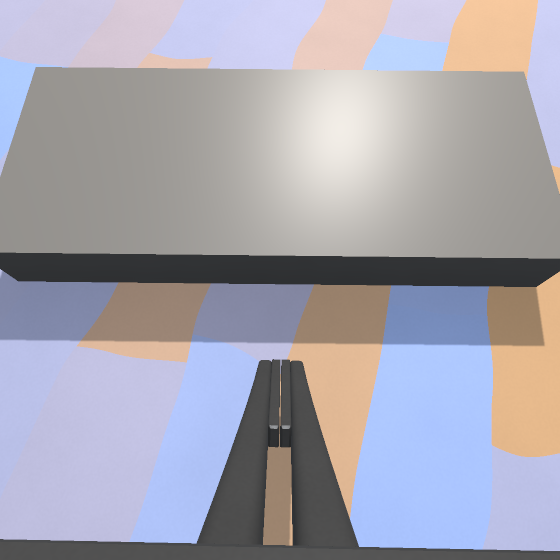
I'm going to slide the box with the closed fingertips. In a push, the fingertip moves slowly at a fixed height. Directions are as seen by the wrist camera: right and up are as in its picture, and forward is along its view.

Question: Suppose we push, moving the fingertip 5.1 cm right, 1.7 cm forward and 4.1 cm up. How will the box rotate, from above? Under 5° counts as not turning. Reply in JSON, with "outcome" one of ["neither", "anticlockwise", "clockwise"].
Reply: {"outcome": "anticlockwise"}

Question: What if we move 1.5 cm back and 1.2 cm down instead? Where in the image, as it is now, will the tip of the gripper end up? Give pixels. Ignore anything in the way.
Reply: (280, 426)

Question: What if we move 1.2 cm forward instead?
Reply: (280, 359)

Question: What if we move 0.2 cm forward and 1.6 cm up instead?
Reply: (280, 309)

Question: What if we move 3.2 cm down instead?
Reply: (280, 479)
